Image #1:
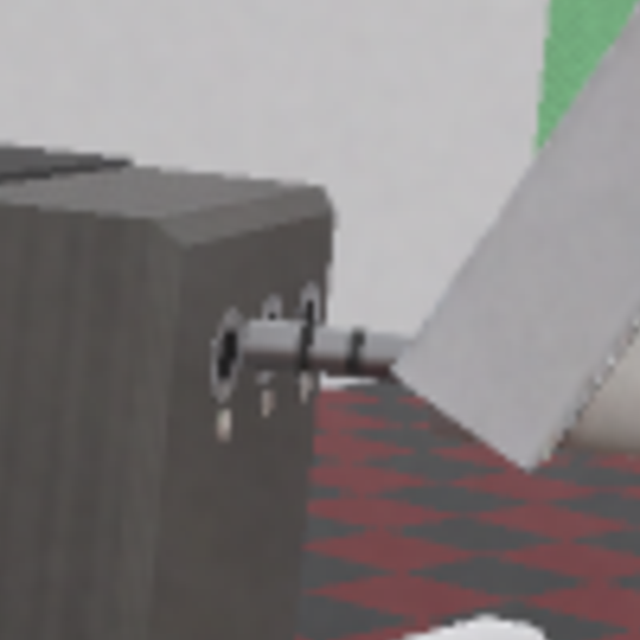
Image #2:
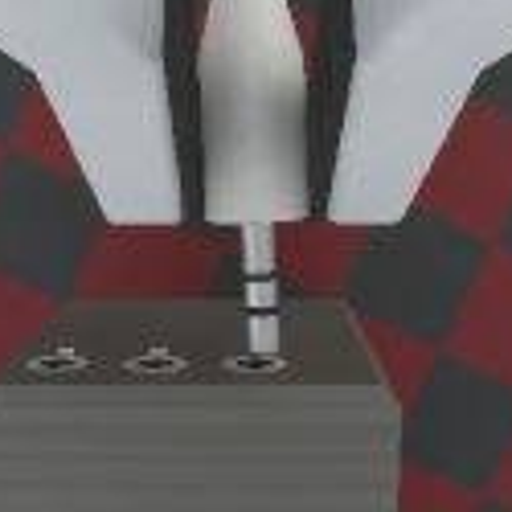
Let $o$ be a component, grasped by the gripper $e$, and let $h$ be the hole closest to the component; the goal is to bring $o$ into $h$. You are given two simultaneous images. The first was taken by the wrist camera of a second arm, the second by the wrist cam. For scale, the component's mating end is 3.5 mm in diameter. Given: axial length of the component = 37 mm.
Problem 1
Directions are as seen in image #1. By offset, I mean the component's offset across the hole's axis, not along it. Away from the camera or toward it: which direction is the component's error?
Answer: Toward the camera.
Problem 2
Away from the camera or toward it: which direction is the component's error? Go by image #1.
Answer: Toward the camera.
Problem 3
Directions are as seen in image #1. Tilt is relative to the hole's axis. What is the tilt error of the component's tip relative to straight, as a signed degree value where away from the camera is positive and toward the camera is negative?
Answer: -2°
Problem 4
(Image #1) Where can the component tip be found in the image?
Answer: (243, 342)
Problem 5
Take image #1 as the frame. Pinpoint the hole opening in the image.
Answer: (226, 355)
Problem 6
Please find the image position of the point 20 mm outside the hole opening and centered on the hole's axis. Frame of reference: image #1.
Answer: (508, 387)
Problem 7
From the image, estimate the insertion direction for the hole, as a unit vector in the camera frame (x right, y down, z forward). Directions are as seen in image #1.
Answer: [-0.99, -0.10, 0.10]
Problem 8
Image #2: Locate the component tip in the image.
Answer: (263, 353)
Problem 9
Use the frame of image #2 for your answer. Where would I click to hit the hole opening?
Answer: (255, 363)
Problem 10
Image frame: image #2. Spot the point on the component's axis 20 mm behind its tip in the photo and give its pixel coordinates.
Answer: (254, 156)
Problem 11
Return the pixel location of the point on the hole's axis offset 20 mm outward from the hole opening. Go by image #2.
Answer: (254, 169)
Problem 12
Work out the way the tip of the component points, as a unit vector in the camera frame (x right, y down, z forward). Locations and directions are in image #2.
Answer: [0.05, 0.98, 0.21]
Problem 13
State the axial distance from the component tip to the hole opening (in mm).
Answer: 1.3
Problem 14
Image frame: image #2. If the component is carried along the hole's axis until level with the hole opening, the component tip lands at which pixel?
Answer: (263, 366)
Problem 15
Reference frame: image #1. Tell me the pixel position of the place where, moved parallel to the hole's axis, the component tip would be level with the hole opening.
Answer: (224, 340)
